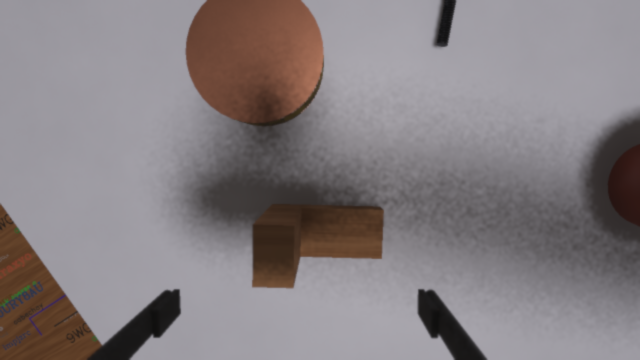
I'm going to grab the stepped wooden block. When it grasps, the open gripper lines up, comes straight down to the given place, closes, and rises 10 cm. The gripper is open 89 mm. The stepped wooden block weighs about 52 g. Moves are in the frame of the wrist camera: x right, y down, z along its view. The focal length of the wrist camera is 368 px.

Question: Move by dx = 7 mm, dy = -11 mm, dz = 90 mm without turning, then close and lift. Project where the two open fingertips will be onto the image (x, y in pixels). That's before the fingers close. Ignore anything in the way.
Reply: (246, 235) and (390, 234)

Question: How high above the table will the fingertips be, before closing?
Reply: 41 mm

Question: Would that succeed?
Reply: Yes

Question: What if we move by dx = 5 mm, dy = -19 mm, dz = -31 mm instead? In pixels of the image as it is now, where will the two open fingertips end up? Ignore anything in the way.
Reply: (157, 271) and (461, 270)

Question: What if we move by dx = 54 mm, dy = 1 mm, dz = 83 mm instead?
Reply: (322, 258) and (470, 257)

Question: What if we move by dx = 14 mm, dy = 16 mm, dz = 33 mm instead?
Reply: (238, 311) and (429, 311)

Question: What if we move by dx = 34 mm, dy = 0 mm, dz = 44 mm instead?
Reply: (283, 272) and (463, 272)

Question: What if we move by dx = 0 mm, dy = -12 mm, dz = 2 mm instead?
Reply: (182, 267) and (416, 267)

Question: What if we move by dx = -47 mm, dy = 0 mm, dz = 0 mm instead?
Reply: (55, 301) and (290, 301)

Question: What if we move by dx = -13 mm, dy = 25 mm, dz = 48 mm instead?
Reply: (190, 318) and (365, 318)
